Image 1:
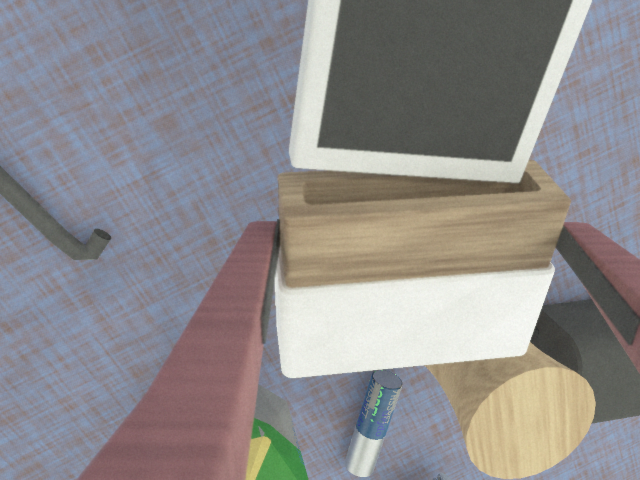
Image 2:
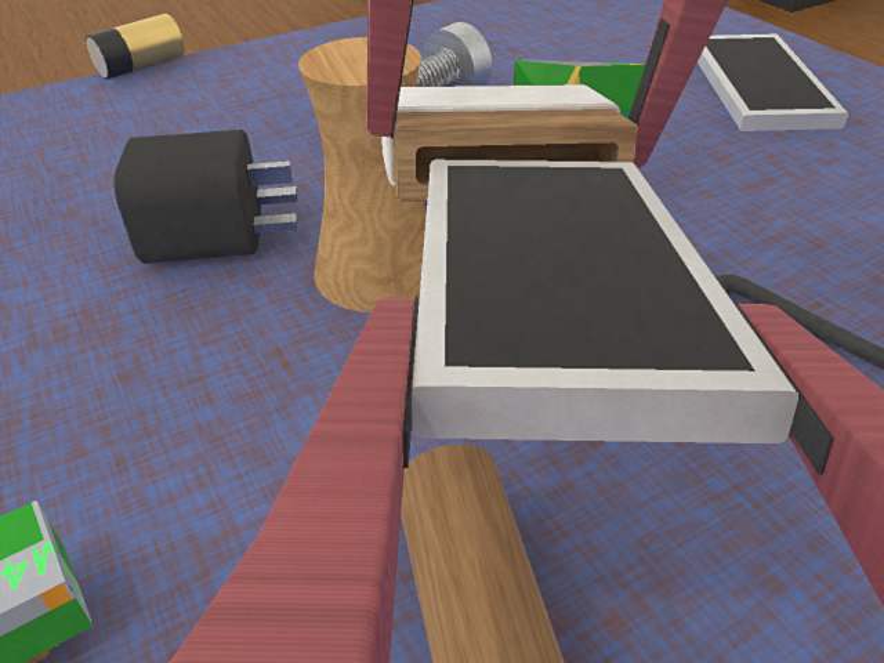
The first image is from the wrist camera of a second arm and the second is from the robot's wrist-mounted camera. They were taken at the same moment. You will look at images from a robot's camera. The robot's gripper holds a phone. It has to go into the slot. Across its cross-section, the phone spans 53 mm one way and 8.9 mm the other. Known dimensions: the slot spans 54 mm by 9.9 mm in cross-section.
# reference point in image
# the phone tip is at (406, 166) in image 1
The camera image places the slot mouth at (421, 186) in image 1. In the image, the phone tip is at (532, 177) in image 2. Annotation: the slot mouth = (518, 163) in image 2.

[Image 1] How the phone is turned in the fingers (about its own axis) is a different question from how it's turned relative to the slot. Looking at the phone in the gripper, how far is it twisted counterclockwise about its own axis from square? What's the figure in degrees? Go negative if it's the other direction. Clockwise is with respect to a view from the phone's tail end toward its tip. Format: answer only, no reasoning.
0
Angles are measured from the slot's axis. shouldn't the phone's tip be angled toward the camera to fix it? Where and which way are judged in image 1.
no
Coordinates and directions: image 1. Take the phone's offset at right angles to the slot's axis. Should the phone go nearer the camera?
Yes
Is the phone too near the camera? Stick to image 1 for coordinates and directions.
No
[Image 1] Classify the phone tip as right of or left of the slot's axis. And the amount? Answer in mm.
3.9 mm left
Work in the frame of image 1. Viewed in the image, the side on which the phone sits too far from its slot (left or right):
Left
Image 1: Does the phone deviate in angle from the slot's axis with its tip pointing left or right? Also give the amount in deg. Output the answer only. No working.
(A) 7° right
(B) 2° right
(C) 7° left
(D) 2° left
C
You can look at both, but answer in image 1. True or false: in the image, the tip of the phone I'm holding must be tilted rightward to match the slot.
True
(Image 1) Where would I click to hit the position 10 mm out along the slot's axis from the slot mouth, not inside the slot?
(427, 146)
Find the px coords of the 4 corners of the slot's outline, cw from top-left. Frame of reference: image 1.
(299, 181), (524, 169), (543, 191), (305, 205)
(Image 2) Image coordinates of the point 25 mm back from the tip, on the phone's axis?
(541, 210)
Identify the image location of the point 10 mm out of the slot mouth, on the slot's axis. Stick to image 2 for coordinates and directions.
(526, 173)
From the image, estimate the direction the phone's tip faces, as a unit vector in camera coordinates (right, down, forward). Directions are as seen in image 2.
[0.01, -0.48, 0.88]
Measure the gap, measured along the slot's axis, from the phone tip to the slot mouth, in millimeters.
3.7
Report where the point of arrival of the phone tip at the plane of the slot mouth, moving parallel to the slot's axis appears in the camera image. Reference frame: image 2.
(528, 173)
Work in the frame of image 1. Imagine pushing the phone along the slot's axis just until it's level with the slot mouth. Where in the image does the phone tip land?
(404, 180)
